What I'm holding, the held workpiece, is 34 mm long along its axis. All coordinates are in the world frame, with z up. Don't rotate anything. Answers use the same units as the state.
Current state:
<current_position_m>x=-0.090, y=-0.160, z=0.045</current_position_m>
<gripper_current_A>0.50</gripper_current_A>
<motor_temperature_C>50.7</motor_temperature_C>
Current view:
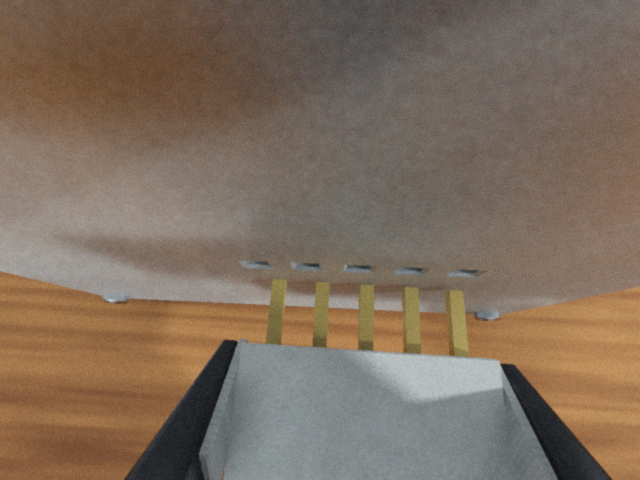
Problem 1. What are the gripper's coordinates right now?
x=-0.090, y=-0.160, z=0.045
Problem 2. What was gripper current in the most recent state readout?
0.50 A
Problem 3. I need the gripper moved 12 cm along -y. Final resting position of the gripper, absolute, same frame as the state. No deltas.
x=-0.090, y=-0.280, z=0.045
